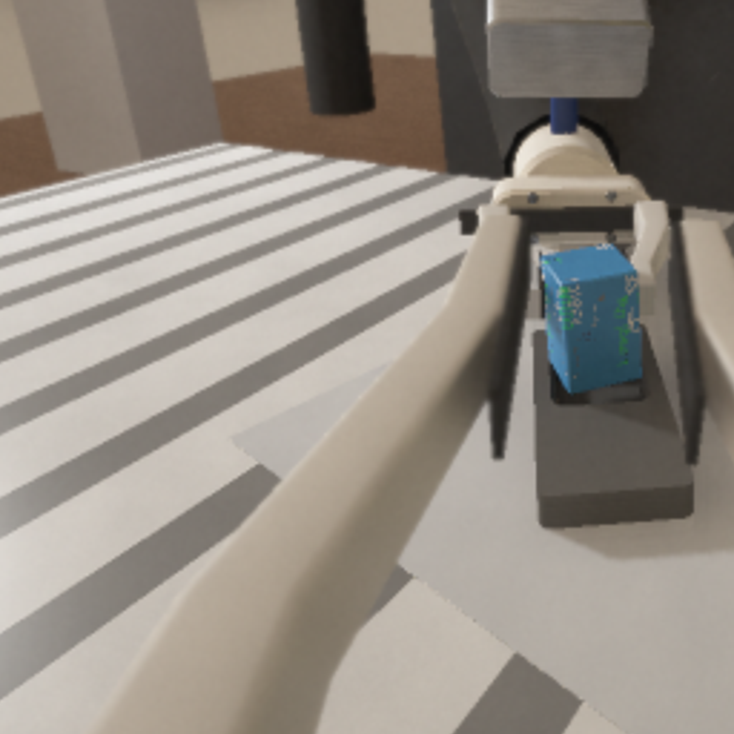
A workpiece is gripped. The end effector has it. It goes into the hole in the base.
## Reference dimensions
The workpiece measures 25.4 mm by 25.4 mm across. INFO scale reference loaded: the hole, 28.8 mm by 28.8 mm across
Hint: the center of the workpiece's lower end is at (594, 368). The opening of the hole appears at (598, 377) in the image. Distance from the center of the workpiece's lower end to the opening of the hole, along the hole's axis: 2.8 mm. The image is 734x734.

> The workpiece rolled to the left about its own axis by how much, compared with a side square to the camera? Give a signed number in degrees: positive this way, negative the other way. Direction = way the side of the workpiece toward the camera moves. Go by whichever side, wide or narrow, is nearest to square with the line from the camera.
-17.0

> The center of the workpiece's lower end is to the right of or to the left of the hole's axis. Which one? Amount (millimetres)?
1.2 mm left

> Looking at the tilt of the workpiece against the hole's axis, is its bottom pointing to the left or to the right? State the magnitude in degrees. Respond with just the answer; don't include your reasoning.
1.5° right

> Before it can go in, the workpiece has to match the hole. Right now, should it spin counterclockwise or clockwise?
clockwise

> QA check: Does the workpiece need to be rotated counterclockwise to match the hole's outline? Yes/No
No

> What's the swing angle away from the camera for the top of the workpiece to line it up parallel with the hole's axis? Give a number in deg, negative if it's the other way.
2.2

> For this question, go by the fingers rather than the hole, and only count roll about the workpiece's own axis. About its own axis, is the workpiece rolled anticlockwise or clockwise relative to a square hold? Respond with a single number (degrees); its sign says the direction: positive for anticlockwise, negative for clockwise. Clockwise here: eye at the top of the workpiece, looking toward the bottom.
14.1
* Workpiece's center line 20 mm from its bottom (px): (591, 316)
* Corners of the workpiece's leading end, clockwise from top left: (550, 359), (615, 344), (640, 378), (571, 394)
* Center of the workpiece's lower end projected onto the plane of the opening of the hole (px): (594, 375)
